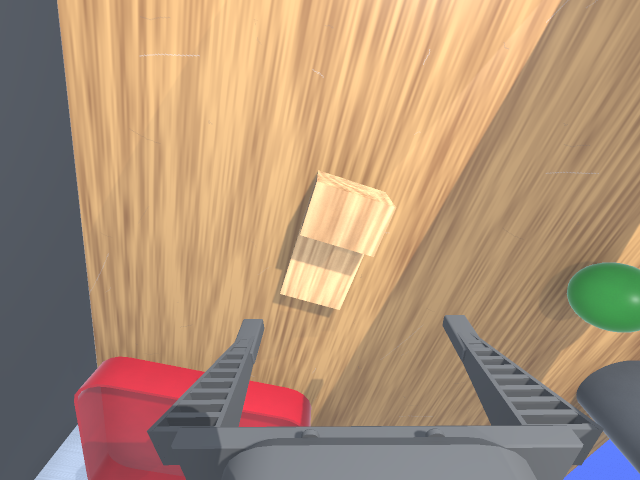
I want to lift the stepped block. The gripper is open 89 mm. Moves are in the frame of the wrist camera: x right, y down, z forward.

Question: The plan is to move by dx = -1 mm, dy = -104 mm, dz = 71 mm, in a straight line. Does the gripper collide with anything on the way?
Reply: No.

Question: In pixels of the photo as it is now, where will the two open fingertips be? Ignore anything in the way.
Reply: (281, 158) and (399, 153)

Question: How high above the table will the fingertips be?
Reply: 6 mm

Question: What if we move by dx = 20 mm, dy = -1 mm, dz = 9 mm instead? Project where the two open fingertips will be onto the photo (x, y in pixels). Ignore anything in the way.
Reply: (304, 317) and (472, 314)

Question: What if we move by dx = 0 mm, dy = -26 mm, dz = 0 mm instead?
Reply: (264, 271) and (442, 266)
